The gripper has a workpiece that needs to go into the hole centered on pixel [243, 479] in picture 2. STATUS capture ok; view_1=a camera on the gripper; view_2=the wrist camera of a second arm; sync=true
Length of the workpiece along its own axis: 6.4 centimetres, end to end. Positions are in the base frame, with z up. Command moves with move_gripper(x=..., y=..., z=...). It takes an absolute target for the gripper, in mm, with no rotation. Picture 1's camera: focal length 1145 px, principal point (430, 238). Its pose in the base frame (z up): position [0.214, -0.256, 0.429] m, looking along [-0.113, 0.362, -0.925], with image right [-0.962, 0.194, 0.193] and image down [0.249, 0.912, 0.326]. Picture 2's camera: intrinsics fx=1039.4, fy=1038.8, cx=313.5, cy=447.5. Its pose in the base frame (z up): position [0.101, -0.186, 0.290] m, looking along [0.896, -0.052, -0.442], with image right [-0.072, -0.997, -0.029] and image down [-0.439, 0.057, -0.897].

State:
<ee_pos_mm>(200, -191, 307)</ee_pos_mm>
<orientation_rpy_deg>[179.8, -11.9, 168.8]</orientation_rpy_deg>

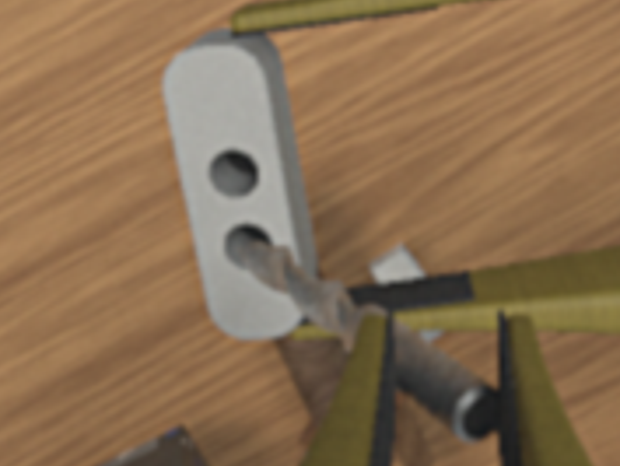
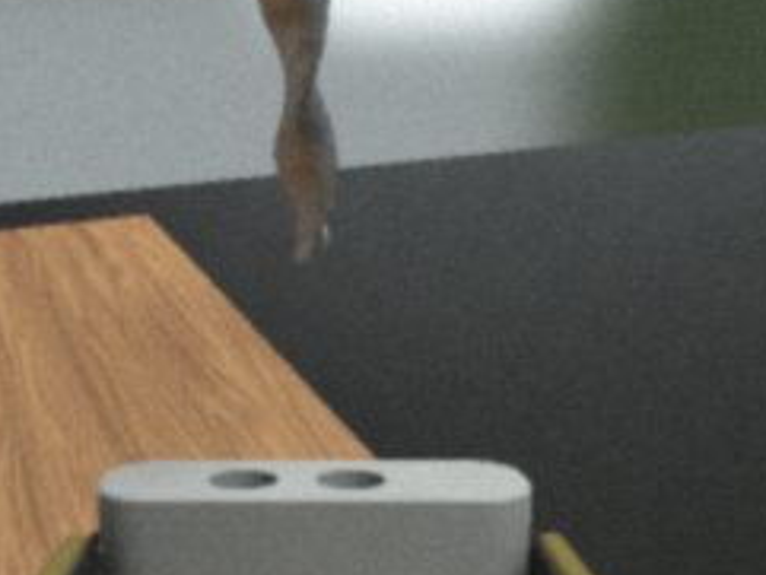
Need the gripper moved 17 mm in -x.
move_gripper(x=183, y=-191, z=307)
